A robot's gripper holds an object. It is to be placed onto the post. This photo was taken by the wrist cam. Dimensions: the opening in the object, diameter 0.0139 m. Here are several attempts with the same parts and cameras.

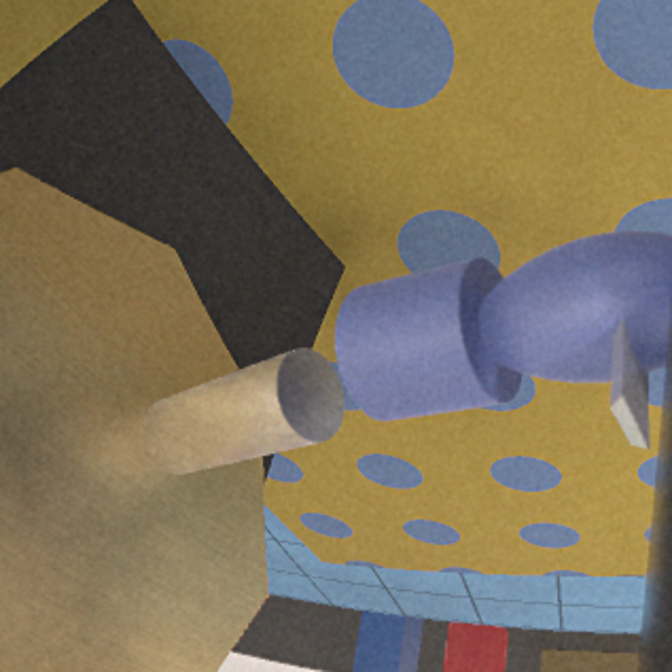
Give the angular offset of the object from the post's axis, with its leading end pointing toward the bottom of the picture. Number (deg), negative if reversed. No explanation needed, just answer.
-5
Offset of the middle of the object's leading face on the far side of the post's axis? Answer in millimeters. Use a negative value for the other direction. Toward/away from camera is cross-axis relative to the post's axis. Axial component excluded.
+3.5
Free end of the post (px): (311,394)

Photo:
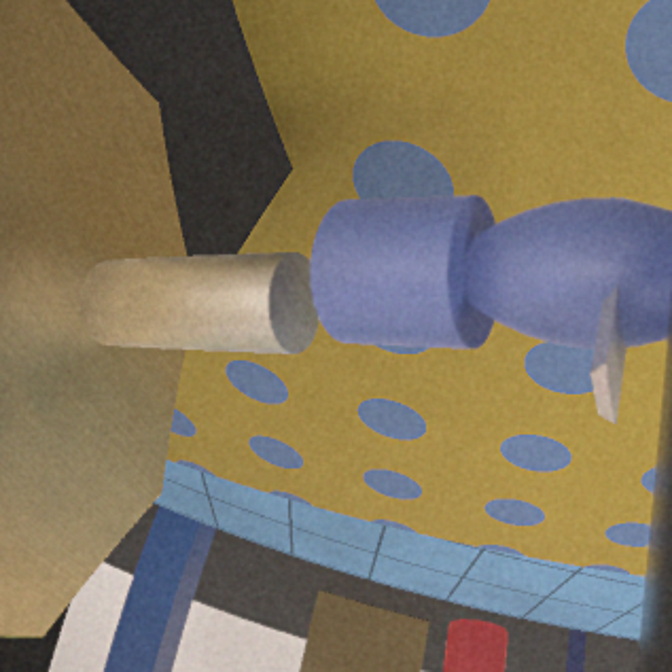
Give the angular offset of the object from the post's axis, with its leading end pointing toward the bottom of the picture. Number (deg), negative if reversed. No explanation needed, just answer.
-1
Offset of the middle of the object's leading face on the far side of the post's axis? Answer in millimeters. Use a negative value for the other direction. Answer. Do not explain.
+0.7
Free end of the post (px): (296,303)
